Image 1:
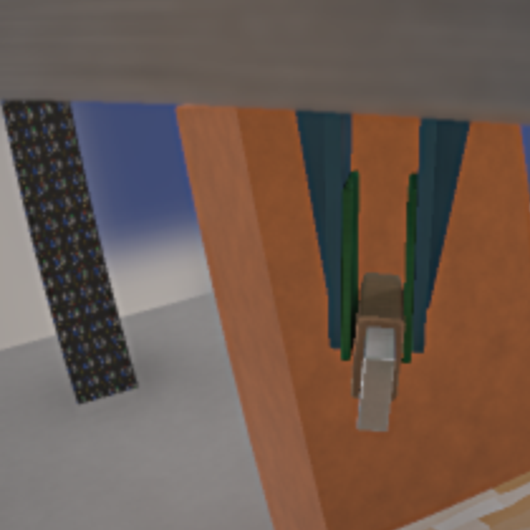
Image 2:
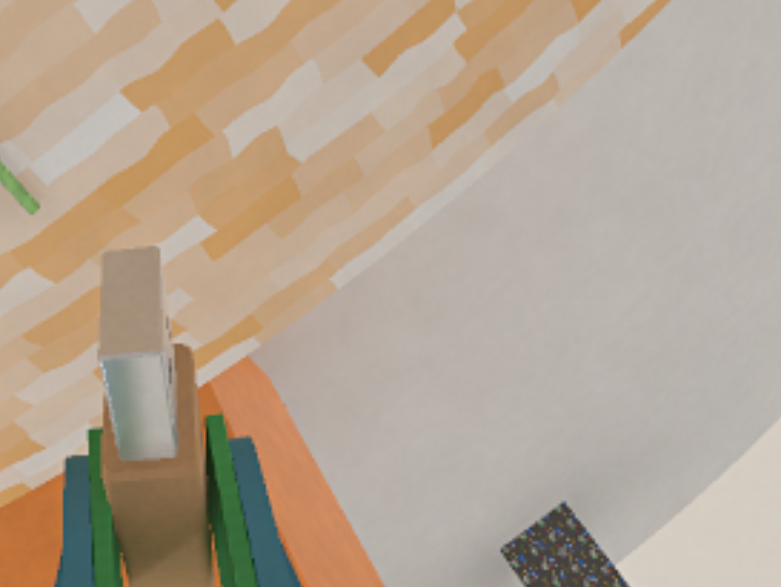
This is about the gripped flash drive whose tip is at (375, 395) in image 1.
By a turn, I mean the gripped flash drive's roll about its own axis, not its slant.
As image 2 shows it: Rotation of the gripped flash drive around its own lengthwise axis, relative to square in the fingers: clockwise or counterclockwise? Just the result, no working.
clockwise
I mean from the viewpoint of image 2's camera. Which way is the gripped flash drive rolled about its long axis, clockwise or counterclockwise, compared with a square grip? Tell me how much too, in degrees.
clockwise, 4 deg
